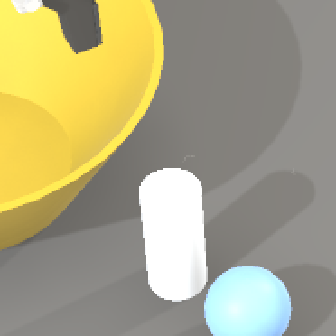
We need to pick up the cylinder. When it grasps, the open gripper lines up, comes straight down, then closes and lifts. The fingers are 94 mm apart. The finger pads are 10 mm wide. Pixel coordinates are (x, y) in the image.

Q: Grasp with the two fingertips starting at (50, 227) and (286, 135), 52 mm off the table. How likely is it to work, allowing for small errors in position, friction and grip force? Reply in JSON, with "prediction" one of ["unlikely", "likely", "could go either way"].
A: {"prediction": "unlikely"}
